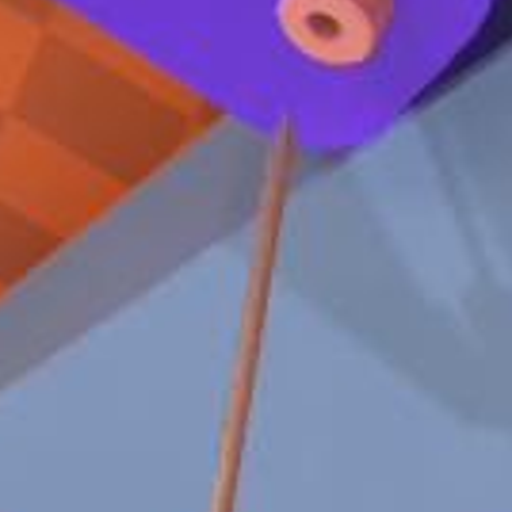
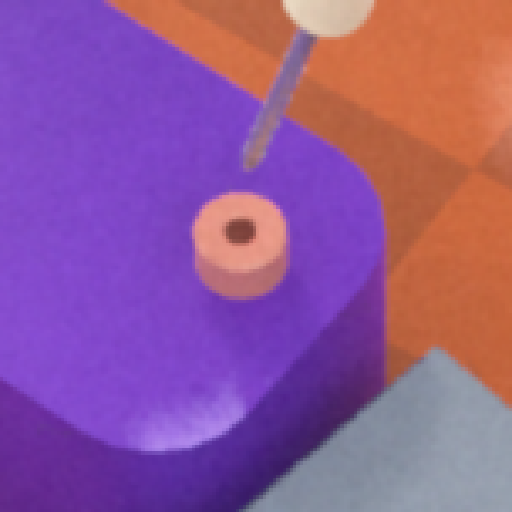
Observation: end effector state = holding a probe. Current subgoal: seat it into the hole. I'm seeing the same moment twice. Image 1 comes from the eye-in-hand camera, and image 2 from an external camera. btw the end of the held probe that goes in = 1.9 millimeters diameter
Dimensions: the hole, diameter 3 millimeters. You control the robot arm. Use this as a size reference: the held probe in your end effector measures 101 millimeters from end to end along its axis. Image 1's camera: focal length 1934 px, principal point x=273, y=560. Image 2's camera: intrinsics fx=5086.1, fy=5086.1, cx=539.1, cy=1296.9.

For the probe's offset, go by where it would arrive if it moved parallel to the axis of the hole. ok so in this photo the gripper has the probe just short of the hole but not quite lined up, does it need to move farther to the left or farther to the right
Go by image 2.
farther to the left
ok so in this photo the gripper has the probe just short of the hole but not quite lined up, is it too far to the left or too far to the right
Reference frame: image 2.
too far to the right
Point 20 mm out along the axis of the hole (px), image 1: x=223, y=212
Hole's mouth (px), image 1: x=323, y=28
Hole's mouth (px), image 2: x=240, y=229
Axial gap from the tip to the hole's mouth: 9 mm
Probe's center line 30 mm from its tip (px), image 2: x=305, y=40
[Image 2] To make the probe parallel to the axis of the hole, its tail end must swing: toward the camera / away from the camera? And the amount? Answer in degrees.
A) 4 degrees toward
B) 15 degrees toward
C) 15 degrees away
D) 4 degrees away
C
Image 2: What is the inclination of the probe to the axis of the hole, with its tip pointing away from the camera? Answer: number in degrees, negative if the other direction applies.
15
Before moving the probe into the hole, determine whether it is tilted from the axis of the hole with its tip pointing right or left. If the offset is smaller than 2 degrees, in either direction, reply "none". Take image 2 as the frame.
Left
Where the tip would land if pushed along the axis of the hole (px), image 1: x=331, y=28
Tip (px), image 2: x=245, y=169
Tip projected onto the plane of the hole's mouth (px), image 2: x=248, y=227
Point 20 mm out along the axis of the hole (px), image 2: x=233, y=95
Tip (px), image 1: x=288, y=108
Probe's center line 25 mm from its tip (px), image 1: x=237, y=403
